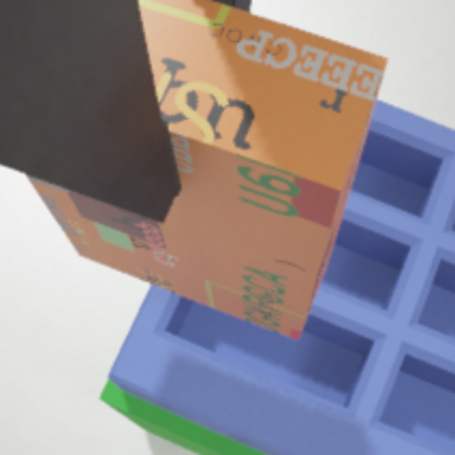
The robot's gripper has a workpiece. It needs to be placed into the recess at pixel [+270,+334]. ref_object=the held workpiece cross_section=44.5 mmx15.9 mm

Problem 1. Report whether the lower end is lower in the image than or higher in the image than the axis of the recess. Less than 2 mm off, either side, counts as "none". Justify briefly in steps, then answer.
Lower end at [202, 259], recess at [270, 334]
Gap along the axis ≈ 36.5 mm
Pushed straight in, it lands at [211, 304]
Its miss has a component of 31.5 px toward the top of the picture
Scale that way ≈ 4.27 px/mm
Offset = 31.5 / 4.27 = 7.4 mm
=> higher
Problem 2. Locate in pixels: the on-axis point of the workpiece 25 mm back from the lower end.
[193, 215]
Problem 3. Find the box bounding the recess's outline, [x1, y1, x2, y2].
[163, 263, 376, 407]
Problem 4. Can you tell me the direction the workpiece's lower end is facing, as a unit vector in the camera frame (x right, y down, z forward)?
[0.07, 0.31, 0.95]
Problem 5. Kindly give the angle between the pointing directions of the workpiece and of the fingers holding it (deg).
0
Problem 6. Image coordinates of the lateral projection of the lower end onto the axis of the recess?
[274, 296]
